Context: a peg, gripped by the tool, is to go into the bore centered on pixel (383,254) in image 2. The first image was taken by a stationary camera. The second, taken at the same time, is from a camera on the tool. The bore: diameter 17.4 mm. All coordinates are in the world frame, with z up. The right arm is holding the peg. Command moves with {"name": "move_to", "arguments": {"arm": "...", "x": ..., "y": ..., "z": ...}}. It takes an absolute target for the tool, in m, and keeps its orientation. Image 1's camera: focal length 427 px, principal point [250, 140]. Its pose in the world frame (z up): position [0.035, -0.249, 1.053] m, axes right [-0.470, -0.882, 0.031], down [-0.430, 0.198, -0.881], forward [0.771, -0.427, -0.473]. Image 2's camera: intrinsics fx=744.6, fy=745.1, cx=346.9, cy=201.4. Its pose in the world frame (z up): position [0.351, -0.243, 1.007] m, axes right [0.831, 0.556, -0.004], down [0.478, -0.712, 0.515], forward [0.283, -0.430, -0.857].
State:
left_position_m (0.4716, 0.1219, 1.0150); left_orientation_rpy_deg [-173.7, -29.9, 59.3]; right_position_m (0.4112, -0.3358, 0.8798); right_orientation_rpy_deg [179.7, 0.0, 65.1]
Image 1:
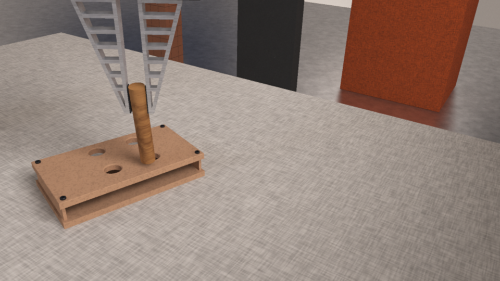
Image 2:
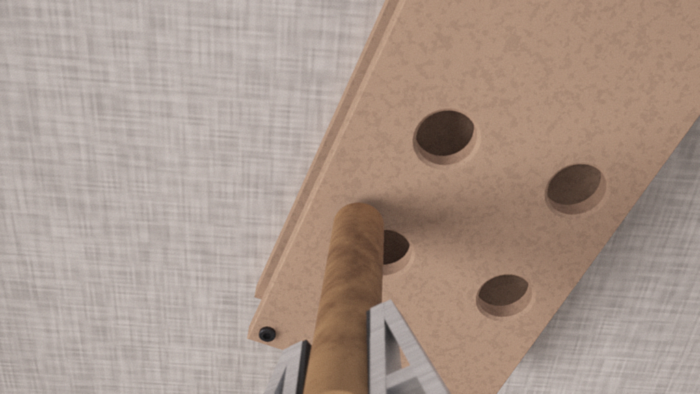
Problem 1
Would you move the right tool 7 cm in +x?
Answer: {"name": "move_to", "arguments": {"arm": "right", "x": 0.4812, "y": -0.3358, "z": 0.8798}}
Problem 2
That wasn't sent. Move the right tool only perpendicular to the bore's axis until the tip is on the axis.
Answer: {"name": "move_to", "arguments": {"arm": "right", "x": 0.4257, "y": -0.3431, "z": 0.8798}}
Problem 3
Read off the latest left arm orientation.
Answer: [-173.7, -29.9, 59.3]
